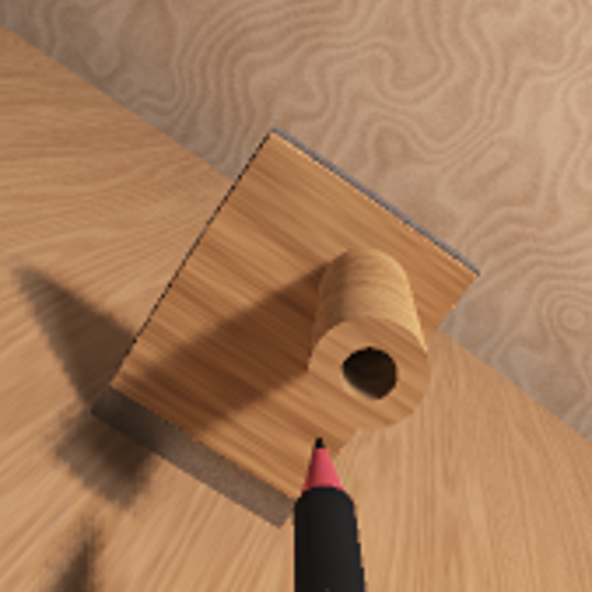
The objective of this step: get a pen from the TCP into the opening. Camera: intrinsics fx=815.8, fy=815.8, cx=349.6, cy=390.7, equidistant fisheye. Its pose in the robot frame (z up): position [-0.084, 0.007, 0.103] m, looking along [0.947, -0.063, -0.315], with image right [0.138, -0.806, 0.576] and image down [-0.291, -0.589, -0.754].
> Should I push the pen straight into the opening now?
No. Swing the pen's tail end 4° left and 3° closer to the camera, pivoting on its leading end. Move the pen 0.0092 m right and 0.0112 m closer to the camera. Then guide it straight in.
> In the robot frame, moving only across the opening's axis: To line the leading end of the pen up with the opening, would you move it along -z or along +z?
+z
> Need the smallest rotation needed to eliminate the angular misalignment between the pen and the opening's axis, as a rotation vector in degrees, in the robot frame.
[0, 0, -5]
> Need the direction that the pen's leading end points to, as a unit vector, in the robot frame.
[0.97, 0.25, 0.00]
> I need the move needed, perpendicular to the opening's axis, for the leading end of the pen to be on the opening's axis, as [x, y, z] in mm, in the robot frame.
[0.2, -1.3, 14.5]
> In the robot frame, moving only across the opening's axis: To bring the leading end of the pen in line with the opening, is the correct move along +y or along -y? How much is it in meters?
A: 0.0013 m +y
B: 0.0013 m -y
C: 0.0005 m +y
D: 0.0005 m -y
B
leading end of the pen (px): (318, 439)
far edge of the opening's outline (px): (368, 401)
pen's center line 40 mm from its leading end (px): (329, 573)
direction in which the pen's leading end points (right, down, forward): [-0.07, -0.43, 0.90]
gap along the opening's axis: 0.0048 m
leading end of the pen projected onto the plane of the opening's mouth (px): (319, 428)
